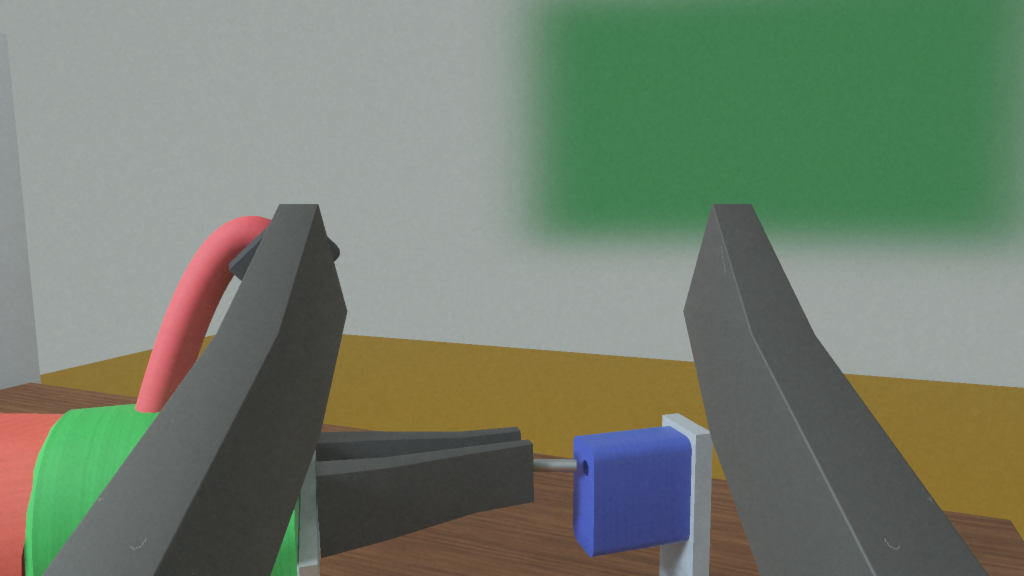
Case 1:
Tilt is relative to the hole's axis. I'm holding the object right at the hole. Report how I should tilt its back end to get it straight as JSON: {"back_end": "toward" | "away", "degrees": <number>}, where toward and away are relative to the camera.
{"back_end": "toward", "degrees": 20}

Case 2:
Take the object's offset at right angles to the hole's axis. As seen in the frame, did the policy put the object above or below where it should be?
Above

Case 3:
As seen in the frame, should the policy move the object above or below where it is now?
Below

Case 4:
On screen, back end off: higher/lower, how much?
Higher, 8°

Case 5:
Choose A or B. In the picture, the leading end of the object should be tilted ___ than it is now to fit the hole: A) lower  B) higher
B

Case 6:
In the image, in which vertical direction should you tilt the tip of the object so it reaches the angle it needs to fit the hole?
Up
